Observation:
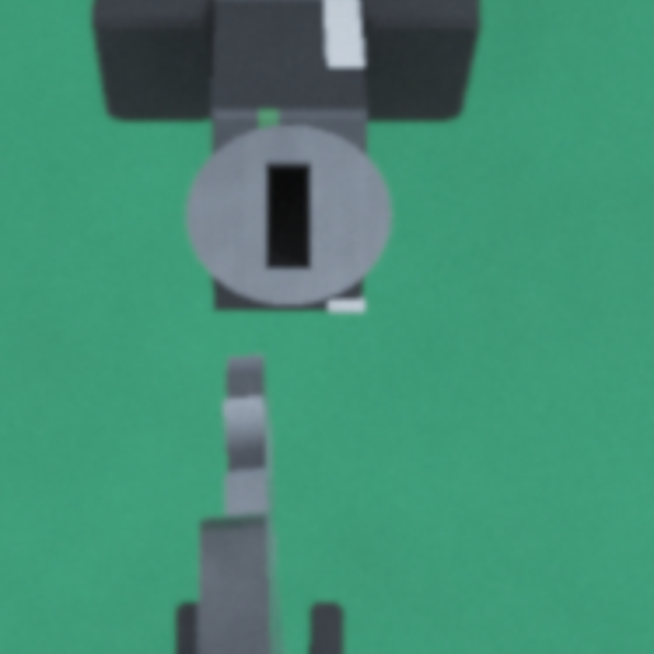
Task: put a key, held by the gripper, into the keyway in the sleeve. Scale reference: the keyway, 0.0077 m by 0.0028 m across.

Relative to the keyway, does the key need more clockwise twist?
Yes.

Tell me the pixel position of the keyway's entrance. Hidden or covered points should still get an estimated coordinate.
[288, 215]

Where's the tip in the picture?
[247, 371]

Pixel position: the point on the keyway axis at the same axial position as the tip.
[291, 331]

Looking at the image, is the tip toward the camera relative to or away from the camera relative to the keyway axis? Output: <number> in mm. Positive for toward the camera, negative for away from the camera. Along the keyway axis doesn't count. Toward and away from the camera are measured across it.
-2.7

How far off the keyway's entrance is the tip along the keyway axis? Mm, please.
12.8 mm

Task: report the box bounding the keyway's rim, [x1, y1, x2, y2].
[266, 162, 311, 268]

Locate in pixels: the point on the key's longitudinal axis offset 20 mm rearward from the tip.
[252, 603]

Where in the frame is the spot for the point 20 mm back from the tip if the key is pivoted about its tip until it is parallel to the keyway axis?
[245, 604]

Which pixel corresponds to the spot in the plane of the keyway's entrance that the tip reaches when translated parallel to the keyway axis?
[248, 252]

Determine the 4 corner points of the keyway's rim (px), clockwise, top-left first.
[266, 162], [311, 162], [310, 268], [266, 268]
